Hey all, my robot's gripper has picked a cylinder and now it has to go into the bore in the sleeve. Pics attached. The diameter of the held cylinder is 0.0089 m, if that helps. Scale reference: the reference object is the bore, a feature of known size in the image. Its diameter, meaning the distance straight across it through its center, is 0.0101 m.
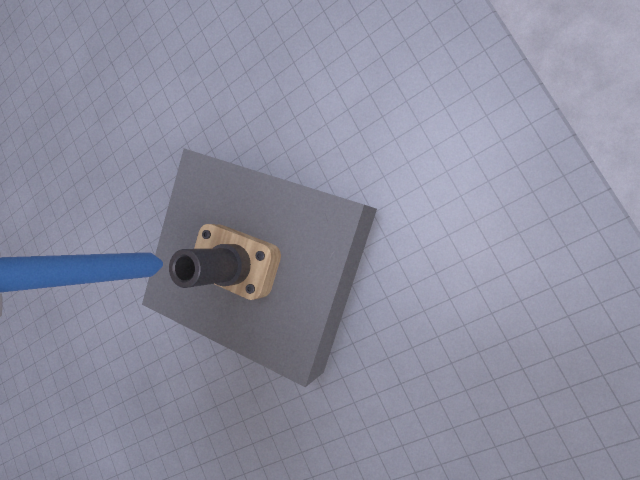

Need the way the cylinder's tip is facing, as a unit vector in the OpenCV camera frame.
[0.40, 0.00, 0.92]

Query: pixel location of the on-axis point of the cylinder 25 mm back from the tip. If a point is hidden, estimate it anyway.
[100, 268]

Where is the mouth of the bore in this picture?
[183, 268]

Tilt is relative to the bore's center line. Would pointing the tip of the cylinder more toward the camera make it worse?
Yes

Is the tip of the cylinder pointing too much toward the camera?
Yes

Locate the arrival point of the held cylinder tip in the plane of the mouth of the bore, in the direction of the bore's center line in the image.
[188, 262]

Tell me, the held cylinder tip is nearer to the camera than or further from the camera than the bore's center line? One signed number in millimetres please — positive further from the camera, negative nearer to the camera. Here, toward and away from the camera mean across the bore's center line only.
-2.4

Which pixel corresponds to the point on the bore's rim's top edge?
[182, 256]

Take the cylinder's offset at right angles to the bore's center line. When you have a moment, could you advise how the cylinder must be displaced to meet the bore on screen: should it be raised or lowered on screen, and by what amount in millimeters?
Lowered, 2.5 mm

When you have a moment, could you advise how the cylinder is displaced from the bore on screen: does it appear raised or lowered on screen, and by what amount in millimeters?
Raised, 2.5 mm

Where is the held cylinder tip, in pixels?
[159, 263]
